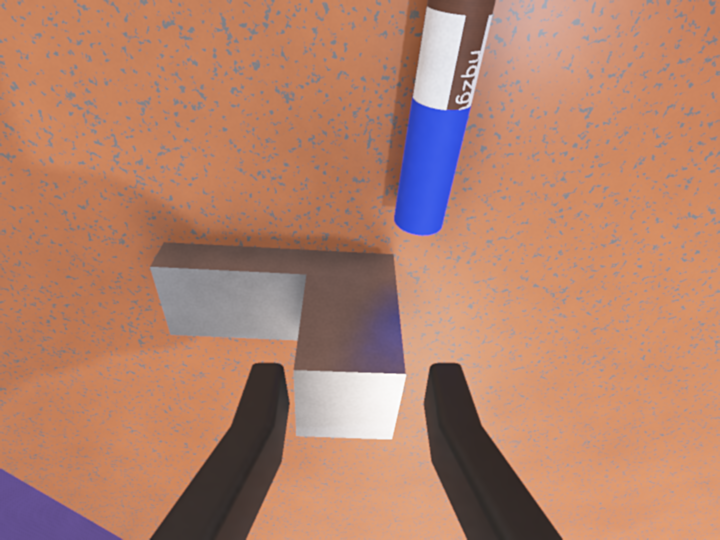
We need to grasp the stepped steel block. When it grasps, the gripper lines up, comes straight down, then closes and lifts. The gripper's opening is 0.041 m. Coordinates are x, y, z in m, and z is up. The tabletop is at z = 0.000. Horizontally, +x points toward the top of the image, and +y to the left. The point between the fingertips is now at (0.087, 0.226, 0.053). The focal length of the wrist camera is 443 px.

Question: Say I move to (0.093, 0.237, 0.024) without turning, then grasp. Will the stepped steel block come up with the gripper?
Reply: No.

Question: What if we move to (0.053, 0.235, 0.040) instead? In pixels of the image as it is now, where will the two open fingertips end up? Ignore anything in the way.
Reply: (278, 411) and (390, 411)

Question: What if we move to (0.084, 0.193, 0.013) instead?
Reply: (391, 298) and (503, 298)
